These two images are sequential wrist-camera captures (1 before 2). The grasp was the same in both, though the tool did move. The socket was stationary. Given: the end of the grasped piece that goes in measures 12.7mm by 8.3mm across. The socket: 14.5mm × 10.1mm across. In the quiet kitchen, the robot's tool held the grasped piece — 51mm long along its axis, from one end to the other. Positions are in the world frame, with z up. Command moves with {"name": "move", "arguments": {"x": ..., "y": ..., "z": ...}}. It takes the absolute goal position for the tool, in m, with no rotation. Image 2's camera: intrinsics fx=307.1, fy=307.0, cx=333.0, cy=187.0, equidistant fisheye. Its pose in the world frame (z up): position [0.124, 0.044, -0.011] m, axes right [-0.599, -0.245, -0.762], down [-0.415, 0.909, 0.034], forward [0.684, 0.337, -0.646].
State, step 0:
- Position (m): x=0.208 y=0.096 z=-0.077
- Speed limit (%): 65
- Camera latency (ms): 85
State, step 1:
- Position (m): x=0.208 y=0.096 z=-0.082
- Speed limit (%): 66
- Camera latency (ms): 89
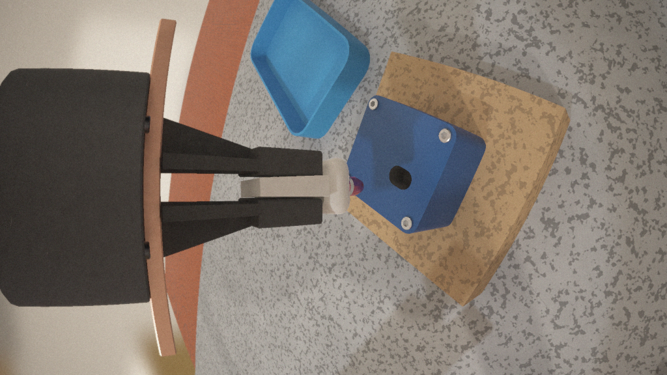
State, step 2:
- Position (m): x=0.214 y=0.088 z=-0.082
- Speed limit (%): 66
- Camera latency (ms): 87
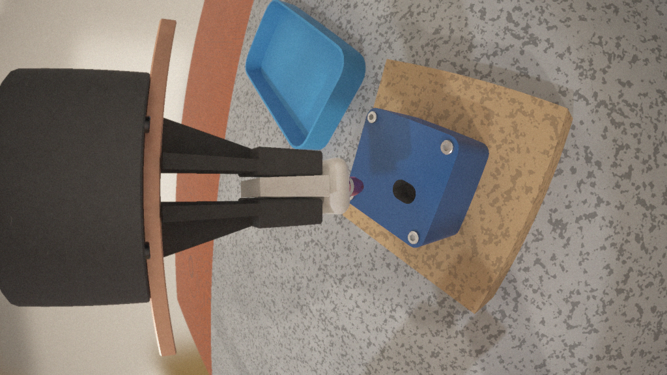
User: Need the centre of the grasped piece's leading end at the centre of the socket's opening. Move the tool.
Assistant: {"name": "move", "arguments": {"x": 0.206, "y": 0.088, "z": -0.107}}
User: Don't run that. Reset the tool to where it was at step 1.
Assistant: {"name": "move", "arguments": {"x": 0.208, "y": 0.096, "z": -0.082}}
